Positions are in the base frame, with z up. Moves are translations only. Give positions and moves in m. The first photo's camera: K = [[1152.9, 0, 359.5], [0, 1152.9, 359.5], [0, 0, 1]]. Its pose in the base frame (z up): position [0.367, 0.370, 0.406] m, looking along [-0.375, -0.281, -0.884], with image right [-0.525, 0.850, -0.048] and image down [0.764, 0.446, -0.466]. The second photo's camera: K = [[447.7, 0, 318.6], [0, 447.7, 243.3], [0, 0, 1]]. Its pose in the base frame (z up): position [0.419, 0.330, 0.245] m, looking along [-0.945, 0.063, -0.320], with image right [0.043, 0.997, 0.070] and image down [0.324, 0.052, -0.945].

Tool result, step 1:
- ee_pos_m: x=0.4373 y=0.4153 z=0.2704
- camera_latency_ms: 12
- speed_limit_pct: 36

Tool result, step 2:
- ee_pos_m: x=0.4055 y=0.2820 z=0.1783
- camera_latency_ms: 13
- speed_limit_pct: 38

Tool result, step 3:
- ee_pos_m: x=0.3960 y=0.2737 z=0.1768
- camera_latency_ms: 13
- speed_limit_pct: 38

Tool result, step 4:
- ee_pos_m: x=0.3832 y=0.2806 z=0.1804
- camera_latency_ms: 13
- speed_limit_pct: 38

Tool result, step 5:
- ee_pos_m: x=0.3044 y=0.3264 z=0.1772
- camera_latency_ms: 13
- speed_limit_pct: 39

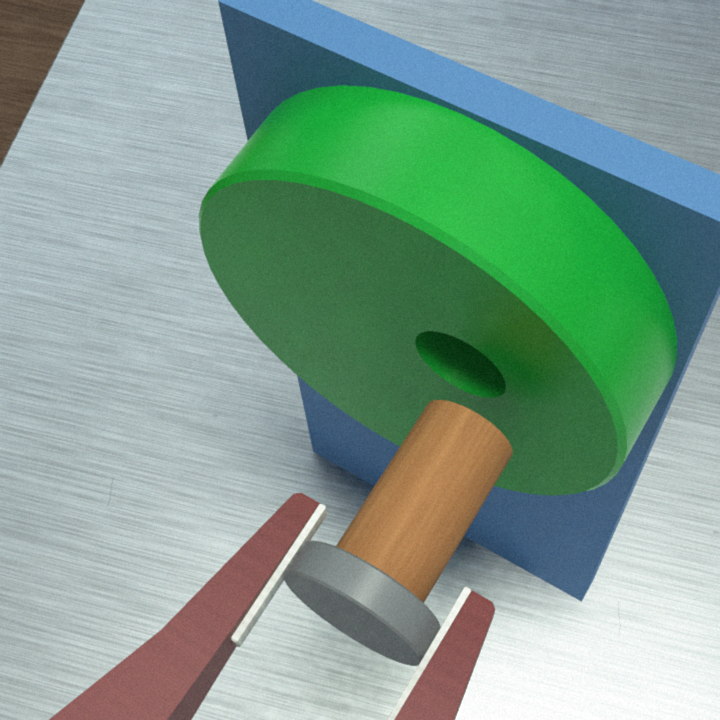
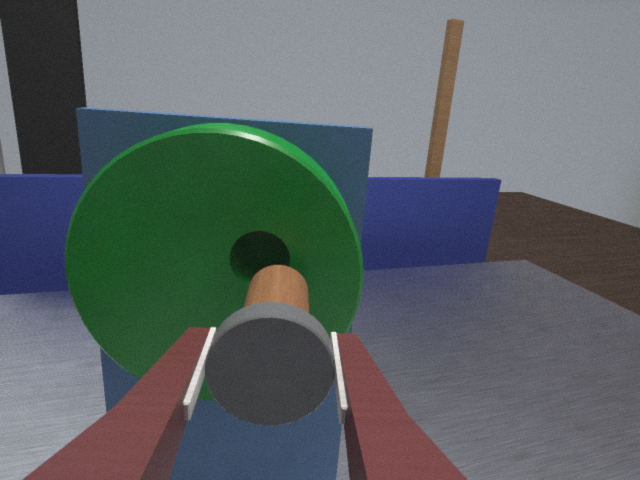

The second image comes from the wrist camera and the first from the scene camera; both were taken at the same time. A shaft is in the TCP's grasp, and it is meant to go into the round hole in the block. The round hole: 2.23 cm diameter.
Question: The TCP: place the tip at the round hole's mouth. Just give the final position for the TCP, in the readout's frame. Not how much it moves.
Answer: x=0.2955 y=0.3189 z=0.1860
